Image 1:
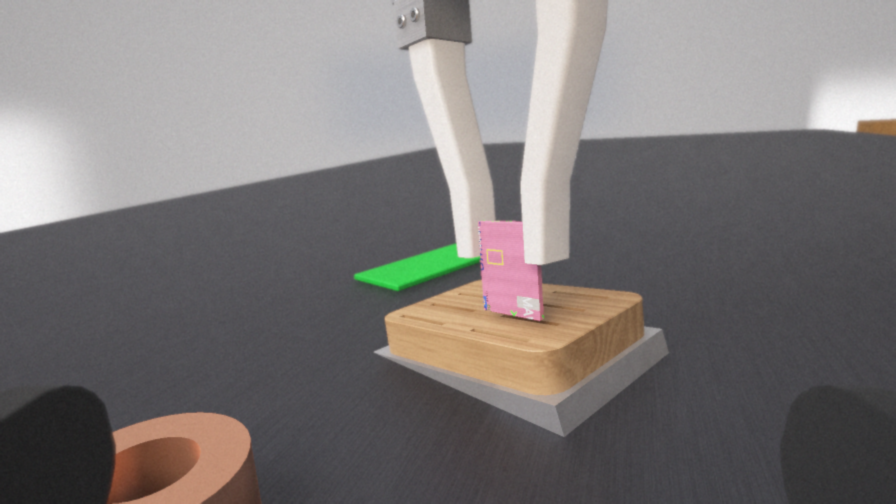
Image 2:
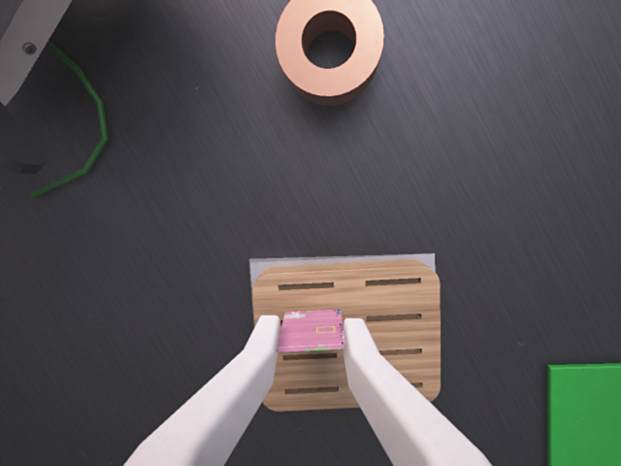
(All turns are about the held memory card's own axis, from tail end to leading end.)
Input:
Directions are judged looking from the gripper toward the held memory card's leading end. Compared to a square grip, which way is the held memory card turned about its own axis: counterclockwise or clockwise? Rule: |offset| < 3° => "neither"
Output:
Counterclockwise
